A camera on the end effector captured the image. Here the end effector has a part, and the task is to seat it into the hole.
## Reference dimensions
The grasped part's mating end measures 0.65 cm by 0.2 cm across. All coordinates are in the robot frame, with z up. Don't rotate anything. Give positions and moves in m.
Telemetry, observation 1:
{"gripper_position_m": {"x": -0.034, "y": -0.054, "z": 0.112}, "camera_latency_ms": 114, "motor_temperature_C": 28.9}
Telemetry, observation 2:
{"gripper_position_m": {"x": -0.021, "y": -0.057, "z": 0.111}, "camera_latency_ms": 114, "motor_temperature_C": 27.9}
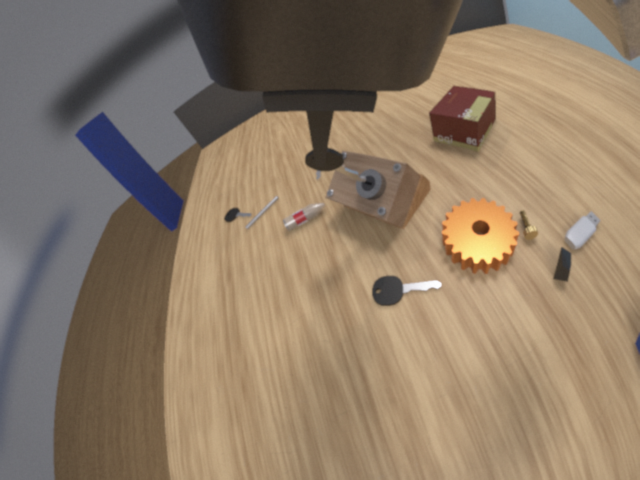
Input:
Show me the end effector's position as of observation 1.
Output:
{"x": -0.034, "y": -0.054, "z": 0.112}

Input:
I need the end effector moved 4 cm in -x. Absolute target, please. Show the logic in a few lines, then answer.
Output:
Now at {"x": -0.021, "y": -0.057, "z": 0.111}
Move by {"x": -0.040, "y": 0.000, "z": 0.000}
x: -0.021 - 0.040 = -0.061
y: -0.057 + 0.000 = -0.057
z: 0.111 + 0.000 = 0.111
=> {"x": -0.061, "y": -0.057, "z": 0.111}

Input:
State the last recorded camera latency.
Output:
114 ms
